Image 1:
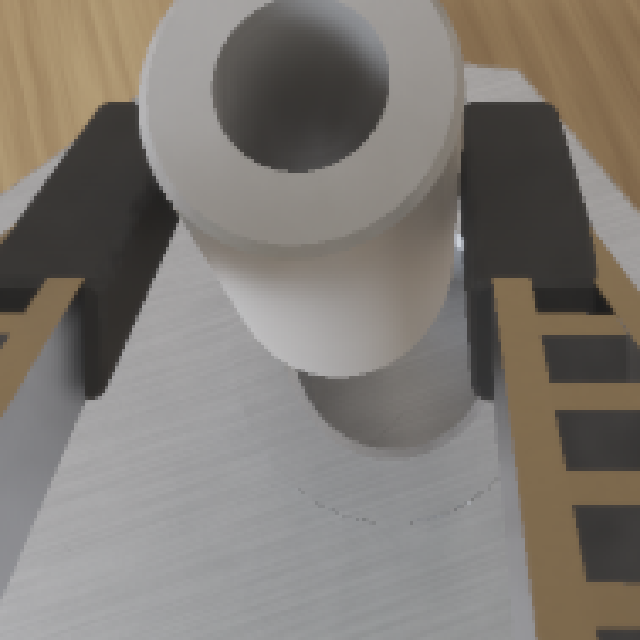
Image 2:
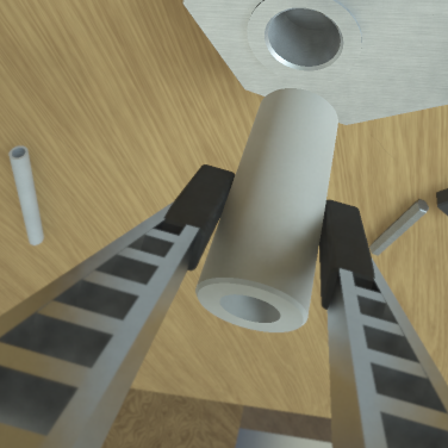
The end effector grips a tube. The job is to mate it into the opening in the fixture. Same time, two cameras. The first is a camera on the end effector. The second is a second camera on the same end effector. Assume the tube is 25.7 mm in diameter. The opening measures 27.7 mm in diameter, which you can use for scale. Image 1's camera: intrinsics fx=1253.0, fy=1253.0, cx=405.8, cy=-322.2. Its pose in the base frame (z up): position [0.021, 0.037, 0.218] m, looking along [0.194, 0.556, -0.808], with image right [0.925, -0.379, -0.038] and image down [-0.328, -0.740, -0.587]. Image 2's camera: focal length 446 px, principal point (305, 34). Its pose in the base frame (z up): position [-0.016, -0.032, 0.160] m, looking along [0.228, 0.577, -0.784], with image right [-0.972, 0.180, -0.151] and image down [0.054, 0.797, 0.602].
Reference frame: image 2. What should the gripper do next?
Move the tube 4.2 mm left and 3.1 mm closer to the camera. Then slide it straight in.

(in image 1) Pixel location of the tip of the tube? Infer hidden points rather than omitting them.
(341, 249)

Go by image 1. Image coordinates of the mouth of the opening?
(393, 328)

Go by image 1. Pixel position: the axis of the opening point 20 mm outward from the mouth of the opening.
(385, 301)

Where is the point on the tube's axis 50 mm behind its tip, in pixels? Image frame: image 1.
(307, 107)

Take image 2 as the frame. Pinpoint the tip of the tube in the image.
(298, 117)

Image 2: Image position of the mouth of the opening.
(303, 40)

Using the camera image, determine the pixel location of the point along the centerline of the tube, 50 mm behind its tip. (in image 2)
(257, 278)

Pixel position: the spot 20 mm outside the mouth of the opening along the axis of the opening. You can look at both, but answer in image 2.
(294, 76)

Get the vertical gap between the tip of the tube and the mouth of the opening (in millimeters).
34.4 mm

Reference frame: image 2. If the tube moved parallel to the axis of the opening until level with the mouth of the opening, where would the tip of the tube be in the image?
(312, 49)

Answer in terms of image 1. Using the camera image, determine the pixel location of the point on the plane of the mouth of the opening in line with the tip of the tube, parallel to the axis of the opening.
(361, 304)

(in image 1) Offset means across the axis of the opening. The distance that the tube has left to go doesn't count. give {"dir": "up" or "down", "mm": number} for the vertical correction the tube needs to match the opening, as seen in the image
{"dir": "down", "mm": 2.9}
